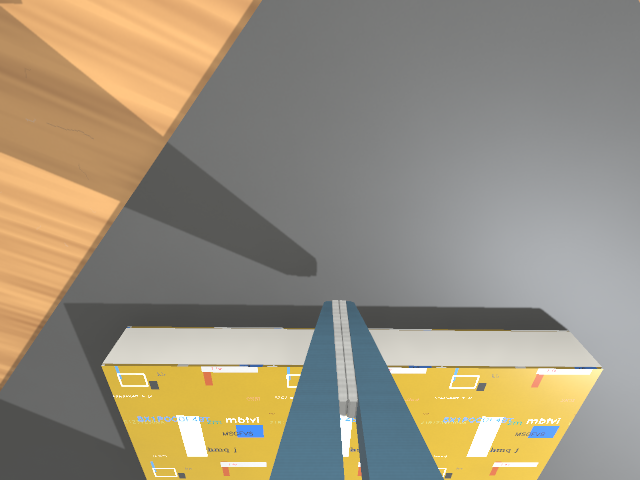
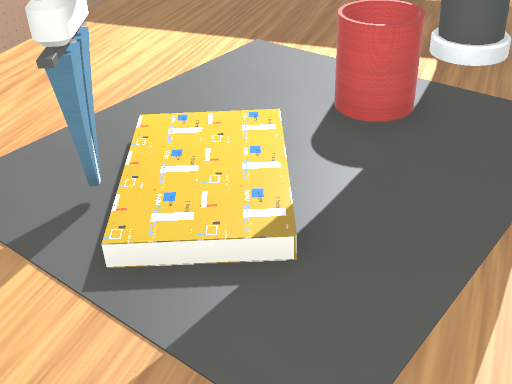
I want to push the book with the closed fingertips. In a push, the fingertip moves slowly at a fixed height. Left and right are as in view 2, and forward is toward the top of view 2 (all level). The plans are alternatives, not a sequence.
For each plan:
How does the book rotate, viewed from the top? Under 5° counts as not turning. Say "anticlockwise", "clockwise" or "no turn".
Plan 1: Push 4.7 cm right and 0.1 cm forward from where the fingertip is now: no turn
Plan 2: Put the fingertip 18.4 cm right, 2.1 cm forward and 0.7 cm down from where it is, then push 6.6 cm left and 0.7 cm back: no turn
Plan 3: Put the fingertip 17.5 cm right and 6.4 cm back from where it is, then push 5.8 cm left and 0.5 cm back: clockwise
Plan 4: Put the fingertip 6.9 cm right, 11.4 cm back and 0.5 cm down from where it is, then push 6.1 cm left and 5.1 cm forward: clockwise
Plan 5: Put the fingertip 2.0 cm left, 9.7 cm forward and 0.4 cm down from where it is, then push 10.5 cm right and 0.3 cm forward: clockwise
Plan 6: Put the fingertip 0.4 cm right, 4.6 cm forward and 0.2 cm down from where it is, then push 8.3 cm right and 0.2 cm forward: clockwise
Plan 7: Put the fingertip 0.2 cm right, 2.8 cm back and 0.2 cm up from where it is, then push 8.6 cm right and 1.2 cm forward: anticlockwise
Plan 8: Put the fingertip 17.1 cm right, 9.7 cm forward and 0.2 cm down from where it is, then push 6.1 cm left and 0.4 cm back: anticlockwise
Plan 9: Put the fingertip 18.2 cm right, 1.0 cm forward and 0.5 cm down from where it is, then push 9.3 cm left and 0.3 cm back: no turn
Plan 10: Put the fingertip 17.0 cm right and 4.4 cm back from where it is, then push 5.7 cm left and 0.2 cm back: clockwise
